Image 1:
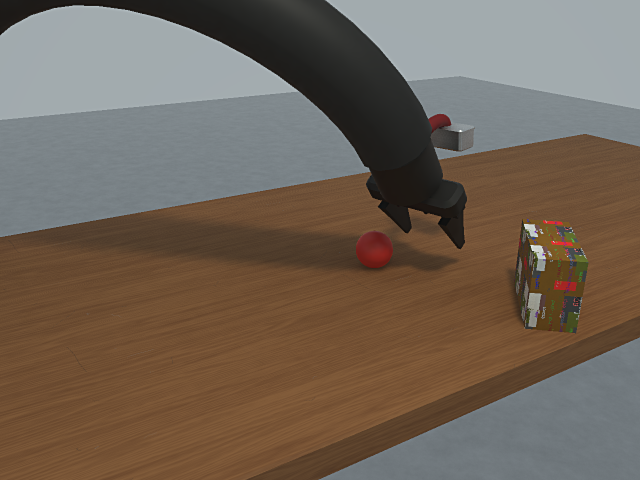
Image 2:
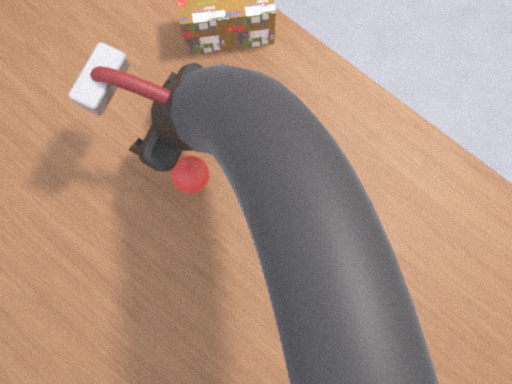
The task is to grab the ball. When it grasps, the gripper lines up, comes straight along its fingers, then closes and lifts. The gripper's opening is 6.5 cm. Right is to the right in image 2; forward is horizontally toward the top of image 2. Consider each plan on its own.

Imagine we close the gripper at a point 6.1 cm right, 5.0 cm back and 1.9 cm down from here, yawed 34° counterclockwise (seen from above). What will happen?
A finger catches its edge, and pushes it aside.

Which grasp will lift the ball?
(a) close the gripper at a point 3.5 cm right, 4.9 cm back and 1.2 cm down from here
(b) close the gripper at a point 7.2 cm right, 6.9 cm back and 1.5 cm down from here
(a)

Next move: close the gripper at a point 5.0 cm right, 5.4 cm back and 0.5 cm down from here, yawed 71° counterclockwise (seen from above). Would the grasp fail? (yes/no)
no

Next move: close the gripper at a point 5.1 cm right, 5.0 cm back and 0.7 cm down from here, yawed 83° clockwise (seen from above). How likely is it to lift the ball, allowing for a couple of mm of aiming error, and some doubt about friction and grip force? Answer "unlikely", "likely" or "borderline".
likely

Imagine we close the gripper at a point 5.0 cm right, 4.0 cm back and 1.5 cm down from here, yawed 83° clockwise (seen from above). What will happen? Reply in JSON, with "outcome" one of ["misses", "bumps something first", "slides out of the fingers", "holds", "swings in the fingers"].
{"outcome": "holds"}

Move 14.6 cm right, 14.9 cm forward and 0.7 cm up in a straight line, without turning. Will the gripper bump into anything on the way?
Yes

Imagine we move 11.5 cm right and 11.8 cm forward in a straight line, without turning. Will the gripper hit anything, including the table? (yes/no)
yes
